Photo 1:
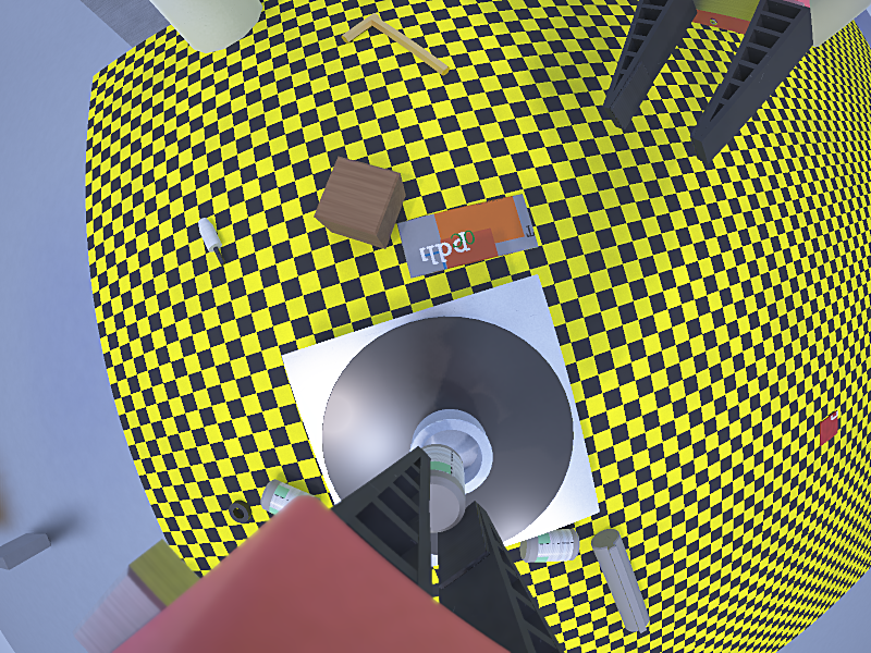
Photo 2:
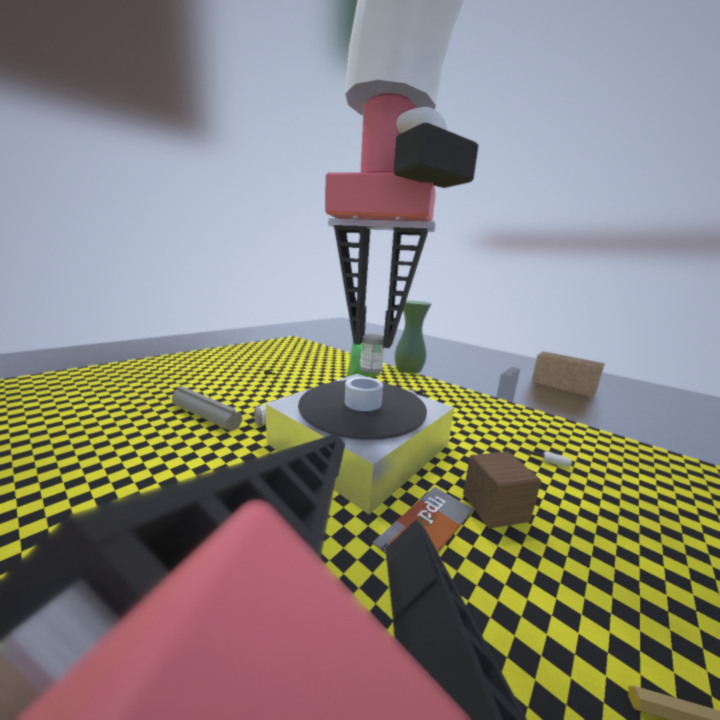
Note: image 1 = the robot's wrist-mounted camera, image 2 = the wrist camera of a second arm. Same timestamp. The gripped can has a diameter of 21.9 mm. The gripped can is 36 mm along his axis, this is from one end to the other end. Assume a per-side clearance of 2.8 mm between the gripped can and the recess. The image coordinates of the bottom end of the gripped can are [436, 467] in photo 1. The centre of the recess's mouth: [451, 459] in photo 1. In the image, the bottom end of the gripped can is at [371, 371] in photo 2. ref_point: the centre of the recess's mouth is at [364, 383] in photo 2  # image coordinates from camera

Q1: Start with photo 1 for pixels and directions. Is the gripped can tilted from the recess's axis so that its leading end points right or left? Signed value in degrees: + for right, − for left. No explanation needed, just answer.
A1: 2.6
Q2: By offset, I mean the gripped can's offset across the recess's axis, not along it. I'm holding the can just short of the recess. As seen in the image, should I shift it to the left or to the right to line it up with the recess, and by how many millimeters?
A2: To the right, 6 mm
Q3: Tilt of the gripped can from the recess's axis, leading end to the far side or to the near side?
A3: near side
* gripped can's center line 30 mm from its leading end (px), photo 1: [432, 500]
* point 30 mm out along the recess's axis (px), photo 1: [453, 485]
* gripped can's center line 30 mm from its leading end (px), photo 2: [373, 341]
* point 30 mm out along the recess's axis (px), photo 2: [366, 354]
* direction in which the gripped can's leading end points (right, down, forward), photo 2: [-0.08, 0.97, 0.23]
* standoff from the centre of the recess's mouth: 12 mm
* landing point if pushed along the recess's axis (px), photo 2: [370, 382]
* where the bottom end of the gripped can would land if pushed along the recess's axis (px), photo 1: [436, 457]
